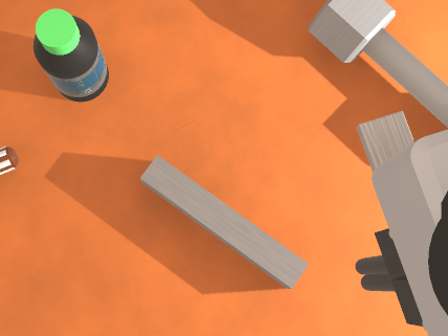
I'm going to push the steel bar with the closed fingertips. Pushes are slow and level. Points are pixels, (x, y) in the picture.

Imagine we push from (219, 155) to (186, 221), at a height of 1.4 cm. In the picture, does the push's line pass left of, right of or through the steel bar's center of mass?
Left of it

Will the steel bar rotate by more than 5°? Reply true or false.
true
